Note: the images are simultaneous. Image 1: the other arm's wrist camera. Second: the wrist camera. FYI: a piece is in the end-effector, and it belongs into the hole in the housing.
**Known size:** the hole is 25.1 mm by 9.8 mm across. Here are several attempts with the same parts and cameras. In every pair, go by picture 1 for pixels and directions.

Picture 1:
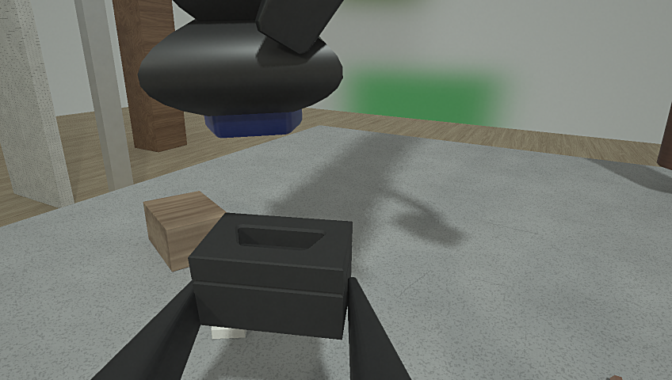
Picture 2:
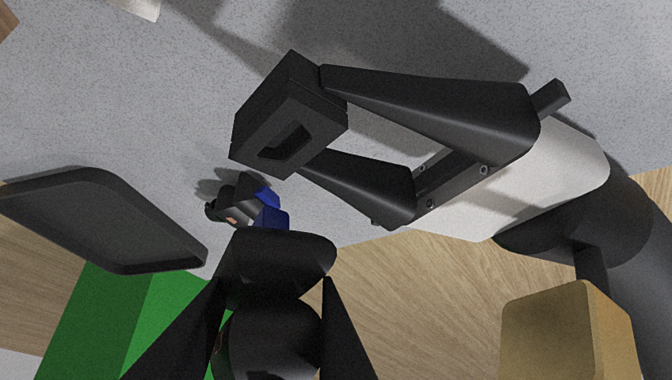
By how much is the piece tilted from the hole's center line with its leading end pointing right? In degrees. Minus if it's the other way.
1
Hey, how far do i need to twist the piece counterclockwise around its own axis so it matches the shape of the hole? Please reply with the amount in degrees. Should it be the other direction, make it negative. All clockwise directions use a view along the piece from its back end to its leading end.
-16
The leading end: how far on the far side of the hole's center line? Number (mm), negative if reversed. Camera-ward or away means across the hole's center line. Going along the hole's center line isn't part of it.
3.2
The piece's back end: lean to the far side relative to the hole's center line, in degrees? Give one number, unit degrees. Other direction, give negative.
-3
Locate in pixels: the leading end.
(254,130)
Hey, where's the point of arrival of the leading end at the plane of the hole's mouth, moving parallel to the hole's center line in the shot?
(262,232)

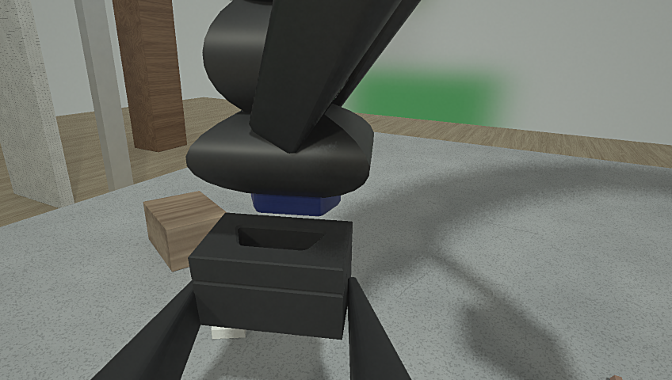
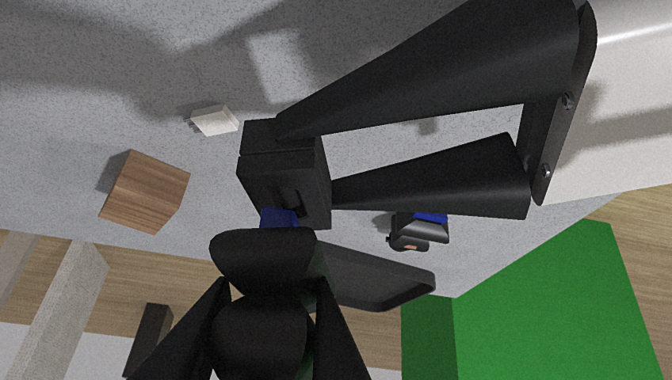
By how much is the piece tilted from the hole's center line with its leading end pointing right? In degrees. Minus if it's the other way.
-1
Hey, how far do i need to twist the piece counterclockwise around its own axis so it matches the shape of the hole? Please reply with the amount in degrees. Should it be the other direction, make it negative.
0
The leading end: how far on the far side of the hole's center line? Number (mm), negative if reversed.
-2.2
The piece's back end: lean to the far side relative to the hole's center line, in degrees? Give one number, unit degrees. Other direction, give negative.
2
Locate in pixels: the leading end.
(292,207)
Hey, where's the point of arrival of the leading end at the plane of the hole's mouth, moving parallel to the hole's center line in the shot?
(293,240)

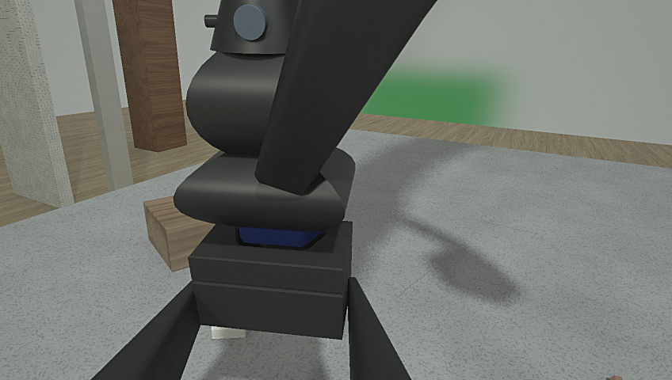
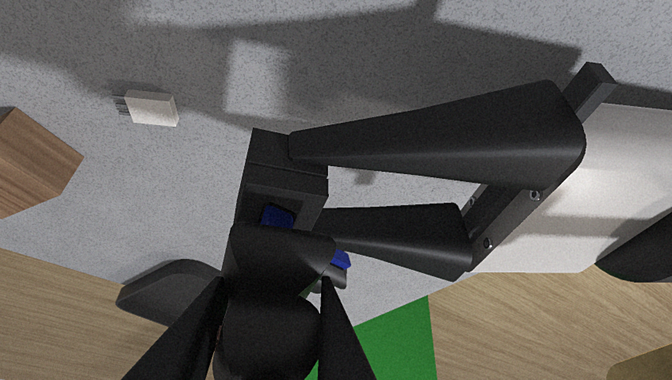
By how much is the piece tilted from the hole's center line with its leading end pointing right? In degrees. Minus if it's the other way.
0
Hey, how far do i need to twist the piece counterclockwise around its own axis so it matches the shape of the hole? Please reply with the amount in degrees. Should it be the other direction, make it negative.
0
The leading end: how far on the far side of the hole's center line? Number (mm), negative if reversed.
0.2
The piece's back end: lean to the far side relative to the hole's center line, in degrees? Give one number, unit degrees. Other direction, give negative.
0
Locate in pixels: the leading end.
(277,236)
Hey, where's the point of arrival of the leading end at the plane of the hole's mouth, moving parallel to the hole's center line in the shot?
(277,236)

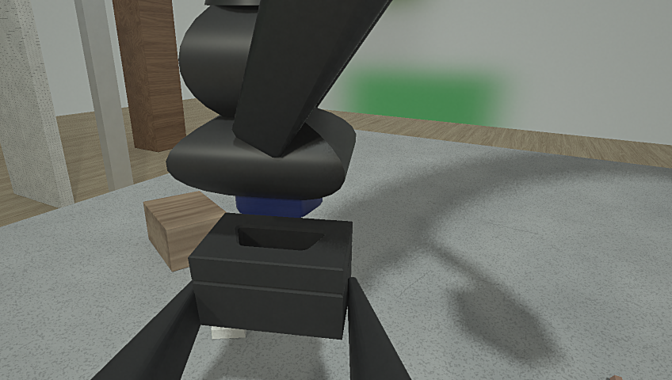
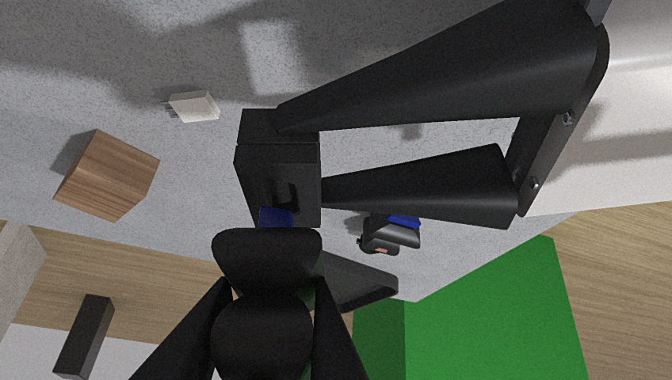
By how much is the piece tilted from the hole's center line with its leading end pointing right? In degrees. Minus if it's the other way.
0
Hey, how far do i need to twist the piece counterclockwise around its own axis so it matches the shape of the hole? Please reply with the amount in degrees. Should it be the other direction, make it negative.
0
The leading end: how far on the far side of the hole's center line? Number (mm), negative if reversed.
0.0
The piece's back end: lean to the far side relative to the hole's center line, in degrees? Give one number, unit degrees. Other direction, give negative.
0
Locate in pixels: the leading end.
(274,208)
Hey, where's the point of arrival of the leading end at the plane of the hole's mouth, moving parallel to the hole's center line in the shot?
(276,237)

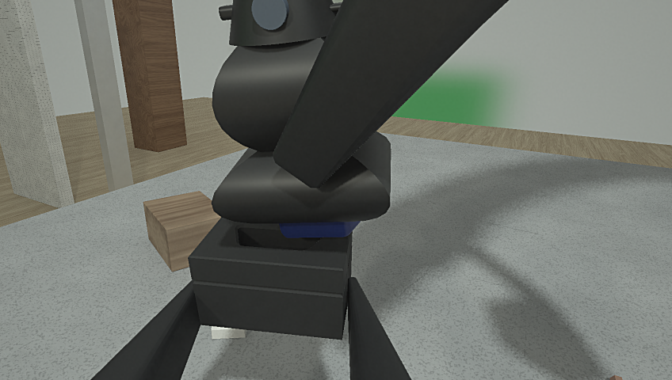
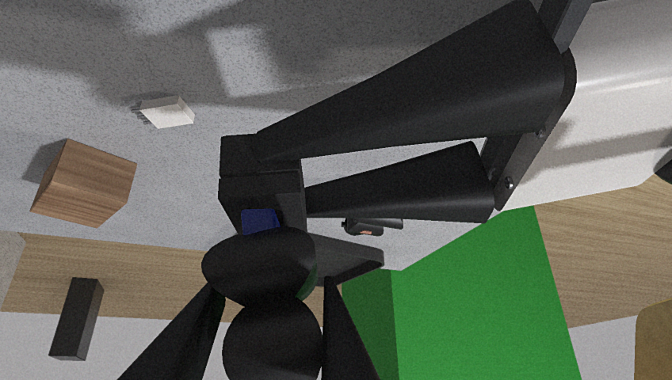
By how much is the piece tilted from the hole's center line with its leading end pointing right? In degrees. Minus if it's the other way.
7
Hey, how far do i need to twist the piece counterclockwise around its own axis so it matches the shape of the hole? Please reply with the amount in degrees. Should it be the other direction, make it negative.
0
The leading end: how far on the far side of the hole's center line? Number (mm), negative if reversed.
-2.4
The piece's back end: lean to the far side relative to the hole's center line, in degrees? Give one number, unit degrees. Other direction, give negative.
-4
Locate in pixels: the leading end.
(318,227)
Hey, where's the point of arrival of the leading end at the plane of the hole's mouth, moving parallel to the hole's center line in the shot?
(318,239)
